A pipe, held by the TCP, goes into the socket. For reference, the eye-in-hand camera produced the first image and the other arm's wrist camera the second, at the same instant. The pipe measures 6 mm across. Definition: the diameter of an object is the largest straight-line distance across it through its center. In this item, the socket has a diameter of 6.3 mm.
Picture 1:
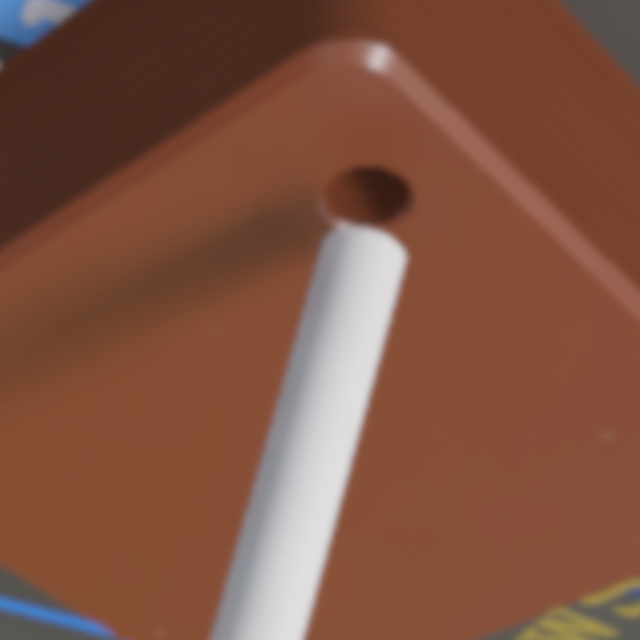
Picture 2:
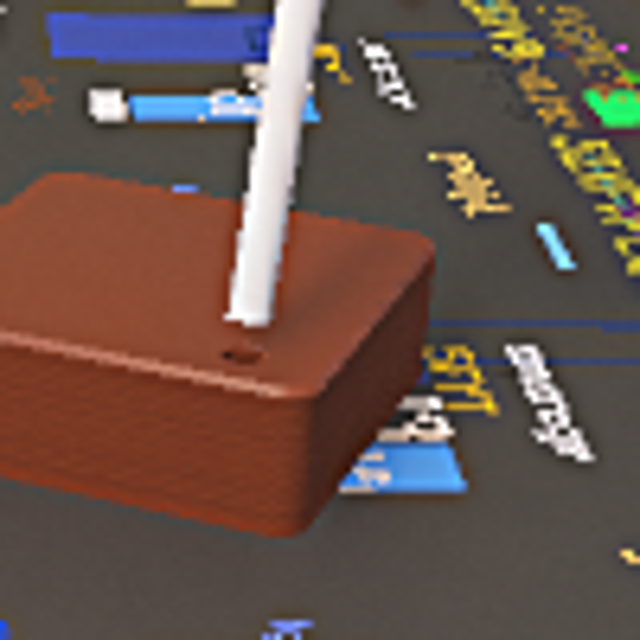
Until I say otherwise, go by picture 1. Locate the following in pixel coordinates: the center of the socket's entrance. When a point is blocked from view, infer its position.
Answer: x=366, y=201
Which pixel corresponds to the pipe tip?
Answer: x=363, y=252
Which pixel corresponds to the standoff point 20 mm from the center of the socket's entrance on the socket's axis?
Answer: x=356, y=421
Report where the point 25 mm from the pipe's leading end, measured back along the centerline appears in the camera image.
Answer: x=278, y=561
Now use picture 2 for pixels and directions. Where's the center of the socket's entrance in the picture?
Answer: x=244, y=353
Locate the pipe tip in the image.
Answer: x=249, y=319
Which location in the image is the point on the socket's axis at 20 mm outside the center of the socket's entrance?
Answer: x=253, y=218
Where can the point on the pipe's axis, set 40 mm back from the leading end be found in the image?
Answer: x=296, y=24
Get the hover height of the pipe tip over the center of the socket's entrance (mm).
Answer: 5.5 mm
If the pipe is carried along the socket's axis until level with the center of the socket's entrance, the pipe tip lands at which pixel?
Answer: x=246, y=355
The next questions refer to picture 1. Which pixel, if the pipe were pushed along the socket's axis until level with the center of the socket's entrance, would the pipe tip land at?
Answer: x=366, y=194
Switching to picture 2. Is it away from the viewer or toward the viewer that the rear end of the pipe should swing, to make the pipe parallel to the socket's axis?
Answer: toward
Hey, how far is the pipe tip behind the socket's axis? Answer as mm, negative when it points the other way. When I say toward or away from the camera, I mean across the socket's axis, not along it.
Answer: -0.6
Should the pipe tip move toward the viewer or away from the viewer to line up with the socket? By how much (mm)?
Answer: away, 0.6 mm
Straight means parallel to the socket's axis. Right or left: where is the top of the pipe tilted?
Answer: right
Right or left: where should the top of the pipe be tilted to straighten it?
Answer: left
